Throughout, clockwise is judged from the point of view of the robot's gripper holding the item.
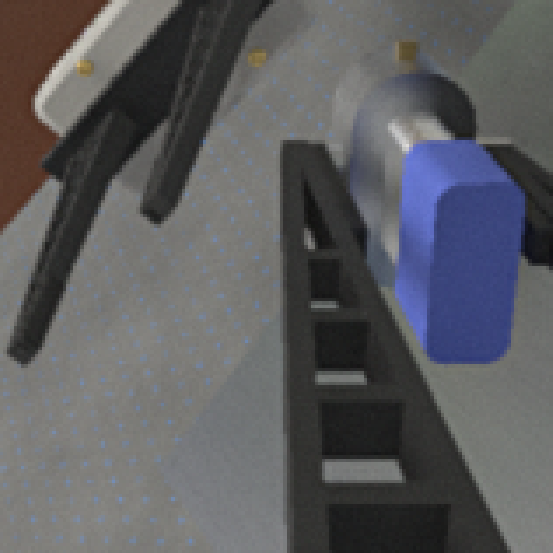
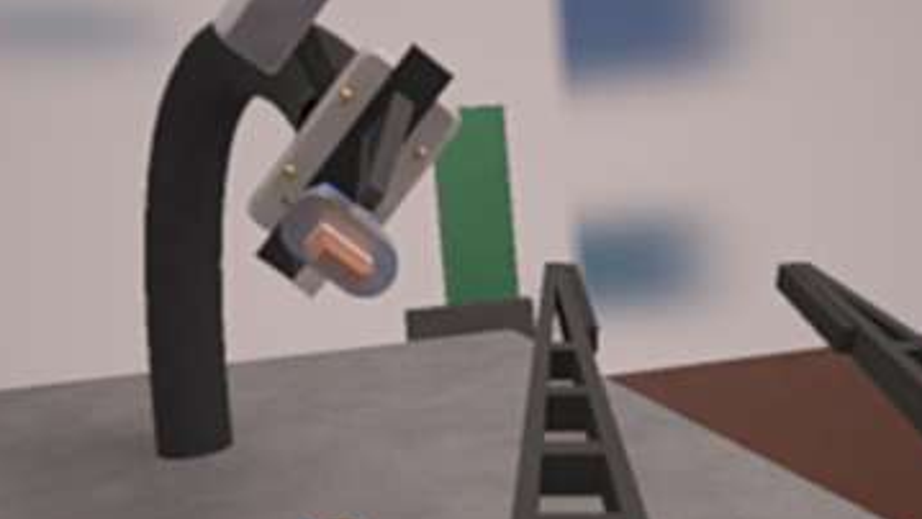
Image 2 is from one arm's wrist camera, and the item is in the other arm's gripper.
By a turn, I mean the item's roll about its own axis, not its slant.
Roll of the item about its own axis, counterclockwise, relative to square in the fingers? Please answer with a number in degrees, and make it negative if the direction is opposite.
1.8
